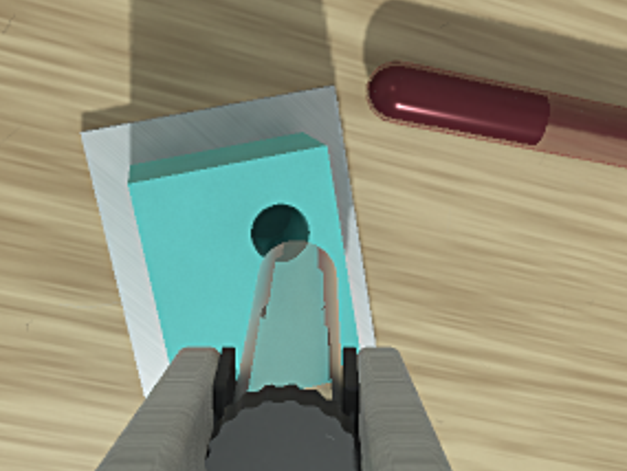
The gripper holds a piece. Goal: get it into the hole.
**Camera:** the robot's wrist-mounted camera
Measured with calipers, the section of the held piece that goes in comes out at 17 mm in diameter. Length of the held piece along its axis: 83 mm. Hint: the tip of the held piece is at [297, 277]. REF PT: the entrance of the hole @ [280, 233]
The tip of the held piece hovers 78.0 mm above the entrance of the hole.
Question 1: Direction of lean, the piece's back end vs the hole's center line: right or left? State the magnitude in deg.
Left, 10 degrees

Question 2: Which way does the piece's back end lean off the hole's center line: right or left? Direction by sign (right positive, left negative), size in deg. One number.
-10

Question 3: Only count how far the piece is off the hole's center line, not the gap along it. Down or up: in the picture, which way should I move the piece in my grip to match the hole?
down

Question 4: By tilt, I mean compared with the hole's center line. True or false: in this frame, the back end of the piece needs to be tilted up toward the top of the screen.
True

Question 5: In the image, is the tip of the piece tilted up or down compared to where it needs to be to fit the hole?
up
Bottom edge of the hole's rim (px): [280, 262]
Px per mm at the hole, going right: 3.4
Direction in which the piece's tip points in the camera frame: [0.00, -0.36, 0.93]
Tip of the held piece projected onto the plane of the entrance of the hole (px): [257, 215]
